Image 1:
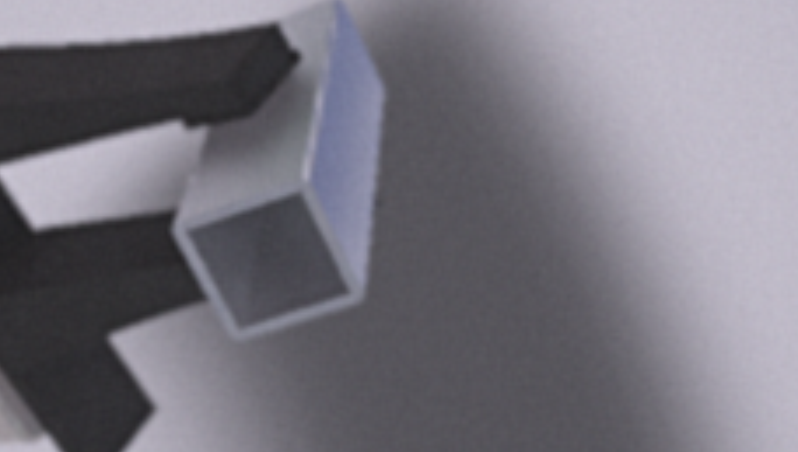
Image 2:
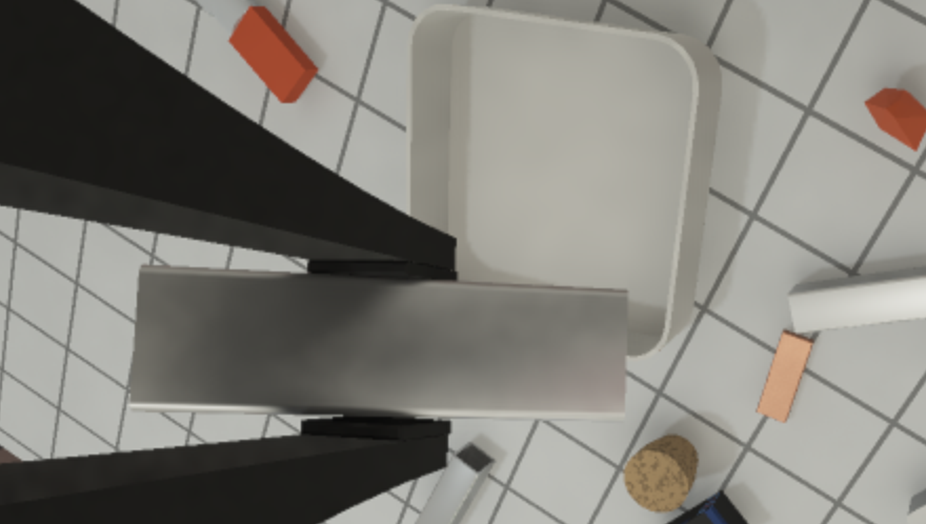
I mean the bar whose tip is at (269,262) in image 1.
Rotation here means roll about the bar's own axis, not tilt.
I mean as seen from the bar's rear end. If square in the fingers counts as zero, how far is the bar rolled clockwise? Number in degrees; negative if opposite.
-4
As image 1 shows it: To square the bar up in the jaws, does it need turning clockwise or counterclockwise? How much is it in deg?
4 degrees counterclockwise
